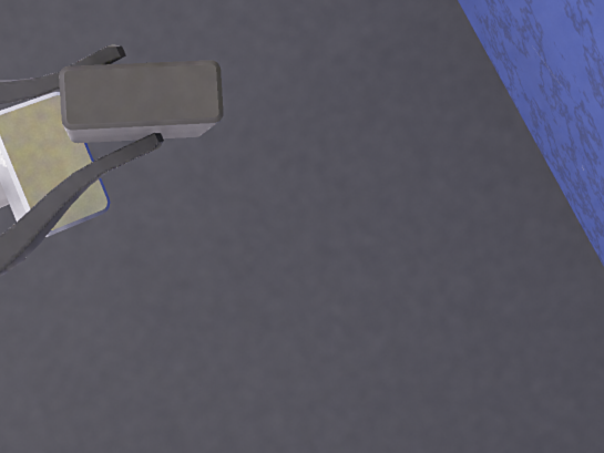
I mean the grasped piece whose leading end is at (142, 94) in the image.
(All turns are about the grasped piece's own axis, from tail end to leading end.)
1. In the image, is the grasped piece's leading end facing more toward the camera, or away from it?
toward

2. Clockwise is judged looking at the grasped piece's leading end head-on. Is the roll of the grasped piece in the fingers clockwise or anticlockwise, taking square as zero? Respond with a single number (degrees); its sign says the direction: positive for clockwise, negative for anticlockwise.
21
